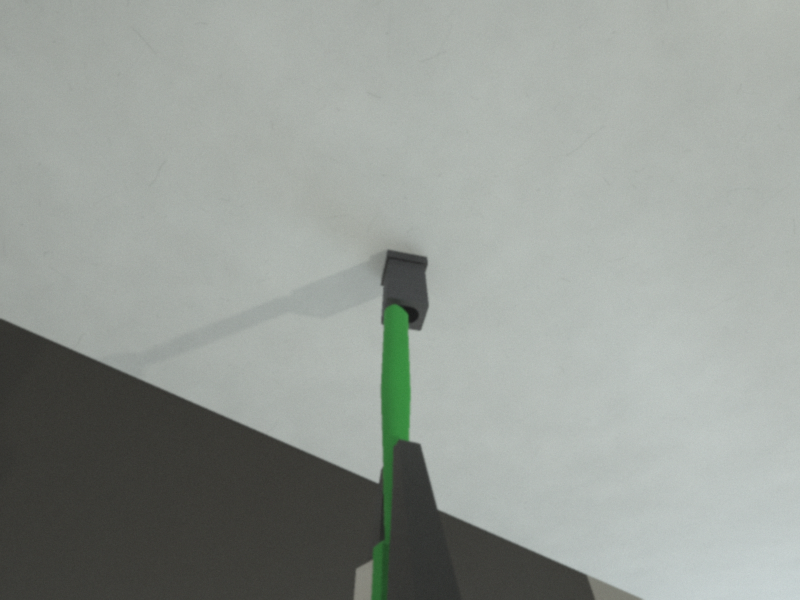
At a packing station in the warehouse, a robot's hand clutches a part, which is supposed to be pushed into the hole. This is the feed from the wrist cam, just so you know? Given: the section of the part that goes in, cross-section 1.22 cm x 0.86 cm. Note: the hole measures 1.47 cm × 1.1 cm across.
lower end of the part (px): (396, 309)
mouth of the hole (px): (404, 314)
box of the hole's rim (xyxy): [390, 305, 418, 323]
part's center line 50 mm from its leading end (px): (395, 389)
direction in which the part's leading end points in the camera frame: [-0.01, -0.58, 0.81]
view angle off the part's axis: 37.1 deg
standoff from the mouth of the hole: 2.0 mm
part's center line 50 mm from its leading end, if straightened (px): (394, 389)
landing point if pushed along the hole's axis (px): (396, 307)

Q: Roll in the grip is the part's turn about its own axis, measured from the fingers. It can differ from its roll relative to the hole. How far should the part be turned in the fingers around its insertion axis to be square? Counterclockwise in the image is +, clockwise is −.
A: 18.5°

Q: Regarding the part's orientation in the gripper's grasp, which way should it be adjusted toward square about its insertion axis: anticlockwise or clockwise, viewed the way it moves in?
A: Anticlockwise

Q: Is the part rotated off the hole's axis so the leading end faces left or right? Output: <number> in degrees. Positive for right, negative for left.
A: -0.4

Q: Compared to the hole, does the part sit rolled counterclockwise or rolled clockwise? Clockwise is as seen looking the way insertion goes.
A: clockwise

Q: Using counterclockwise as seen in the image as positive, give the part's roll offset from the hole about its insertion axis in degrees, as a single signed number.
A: -25.9

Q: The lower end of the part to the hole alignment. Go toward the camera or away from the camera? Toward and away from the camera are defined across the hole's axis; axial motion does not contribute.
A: away
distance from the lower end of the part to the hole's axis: 6.2 mm
